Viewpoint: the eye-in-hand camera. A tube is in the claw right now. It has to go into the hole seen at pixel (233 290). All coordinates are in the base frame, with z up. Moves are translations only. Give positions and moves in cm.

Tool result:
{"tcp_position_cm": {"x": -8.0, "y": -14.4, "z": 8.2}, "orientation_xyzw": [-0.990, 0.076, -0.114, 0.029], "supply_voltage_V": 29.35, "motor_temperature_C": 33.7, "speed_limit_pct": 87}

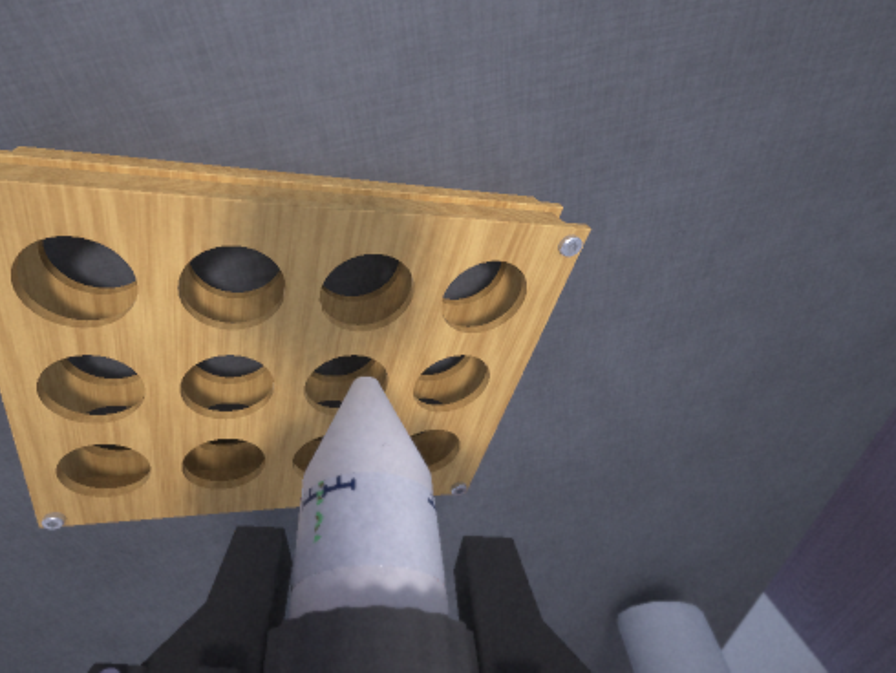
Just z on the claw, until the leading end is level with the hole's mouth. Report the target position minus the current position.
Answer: {"x": 0.0, "y": 0.0, "z": -2.1}

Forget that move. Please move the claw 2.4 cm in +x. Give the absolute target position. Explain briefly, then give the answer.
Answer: Now at {"x": -8.0, "y": -14.4, "z": 8.2}
Move by {"x": 2.4, "y": 0.0, "z": 0.0}
x: -8.0 + 2.4 = -5.6
y: -14.4 + 0.0 = -14.4
z: 8.2 + 0.0 = 8.2
Final answer: {"x": -5.6, "y": -14.4, "z": 8.2}

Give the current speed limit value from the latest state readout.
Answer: 87%
